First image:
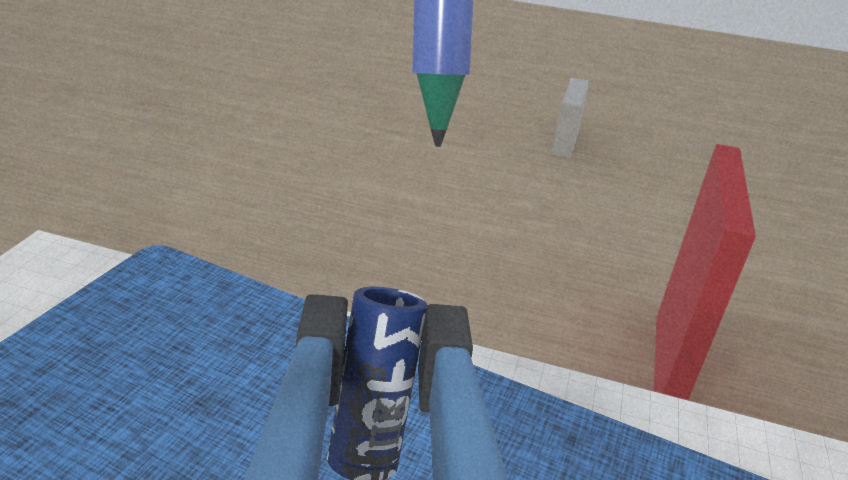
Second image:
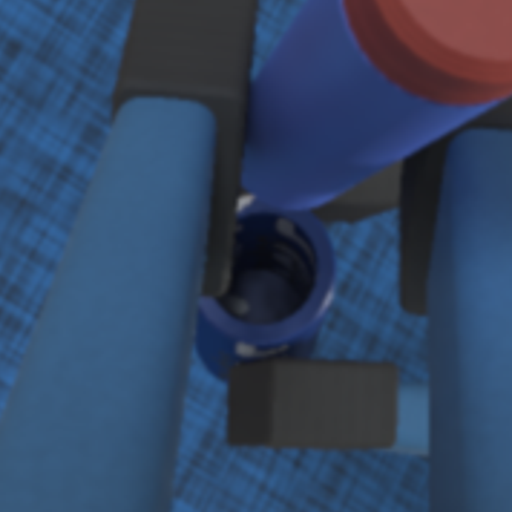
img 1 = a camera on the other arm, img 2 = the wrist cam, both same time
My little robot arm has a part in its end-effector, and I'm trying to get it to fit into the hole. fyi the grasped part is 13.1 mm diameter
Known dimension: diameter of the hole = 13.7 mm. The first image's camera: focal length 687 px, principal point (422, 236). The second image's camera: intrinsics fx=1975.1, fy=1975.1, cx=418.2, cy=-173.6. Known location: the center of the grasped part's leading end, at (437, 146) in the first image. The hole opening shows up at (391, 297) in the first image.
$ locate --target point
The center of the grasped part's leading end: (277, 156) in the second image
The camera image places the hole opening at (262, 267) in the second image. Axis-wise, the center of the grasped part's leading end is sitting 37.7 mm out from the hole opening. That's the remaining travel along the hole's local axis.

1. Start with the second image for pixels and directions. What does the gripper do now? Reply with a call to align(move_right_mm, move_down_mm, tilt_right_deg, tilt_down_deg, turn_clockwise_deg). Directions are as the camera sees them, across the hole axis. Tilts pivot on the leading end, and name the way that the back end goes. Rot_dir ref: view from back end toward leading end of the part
align(-0.7, 4.7, -4, -8, 0)
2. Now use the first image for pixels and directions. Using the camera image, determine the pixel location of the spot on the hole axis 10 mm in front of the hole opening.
(398, 257)
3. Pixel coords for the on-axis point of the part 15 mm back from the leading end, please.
(440, 80)
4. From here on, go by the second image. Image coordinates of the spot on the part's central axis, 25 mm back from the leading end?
(303, 132)
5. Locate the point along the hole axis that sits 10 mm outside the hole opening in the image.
(263, 252)
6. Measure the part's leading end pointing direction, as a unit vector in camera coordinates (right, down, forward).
[-0.16, 0.25, 0.95]
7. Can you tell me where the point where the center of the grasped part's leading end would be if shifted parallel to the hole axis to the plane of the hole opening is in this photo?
(269, 229)
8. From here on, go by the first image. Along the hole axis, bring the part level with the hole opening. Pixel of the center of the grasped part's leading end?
(410, 301)
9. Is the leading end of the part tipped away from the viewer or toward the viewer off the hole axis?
Away
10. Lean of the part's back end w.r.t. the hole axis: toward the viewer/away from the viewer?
Toward
